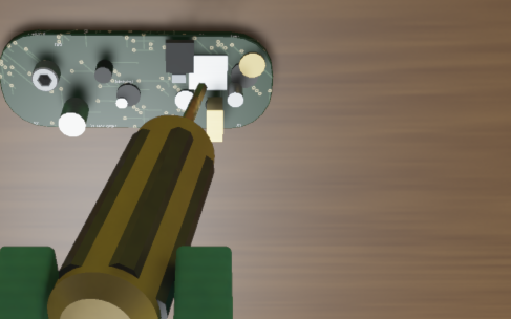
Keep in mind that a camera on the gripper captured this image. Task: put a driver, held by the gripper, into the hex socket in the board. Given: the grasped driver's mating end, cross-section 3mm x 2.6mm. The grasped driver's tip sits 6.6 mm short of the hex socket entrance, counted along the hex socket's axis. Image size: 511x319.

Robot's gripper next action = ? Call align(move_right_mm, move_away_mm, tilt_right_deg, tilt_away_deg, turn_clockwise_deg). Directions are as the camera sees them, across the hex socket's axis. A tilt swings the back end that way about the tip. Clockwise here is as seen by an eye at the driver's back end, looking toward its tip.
align(-40.9, 11.3, 10, 3, 1)
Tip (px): (202, 86)
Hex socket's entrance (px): (44, 80)
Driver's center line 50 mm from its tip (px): (163, 177)
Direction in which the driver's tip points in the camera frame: [0.15, -0.53, 0.83]
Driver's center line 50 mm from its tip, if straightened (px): (199, 196)
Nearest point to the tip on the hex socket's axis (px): (40, 91)
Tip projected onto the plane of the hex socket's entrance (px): (202, 75)
